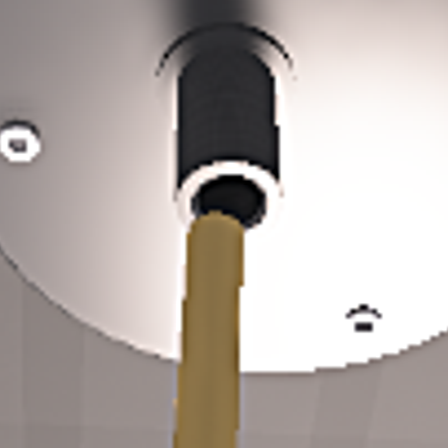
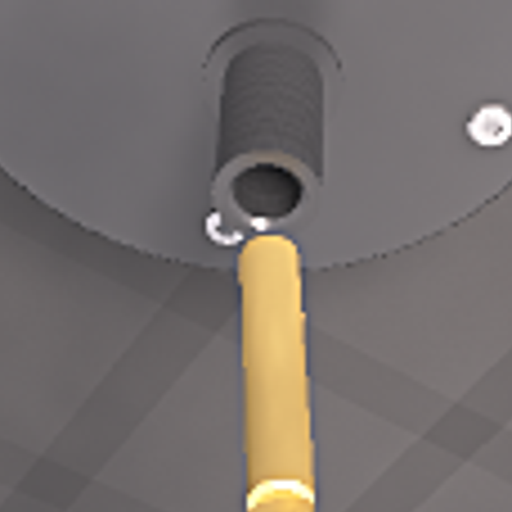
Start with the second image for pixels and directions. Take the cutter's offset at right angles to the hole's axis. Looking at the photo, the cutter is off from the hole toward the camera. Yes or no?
No
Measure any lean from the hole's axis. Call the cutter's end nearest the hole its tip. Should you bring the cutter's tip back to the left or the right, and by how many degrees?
The right, 3.4°
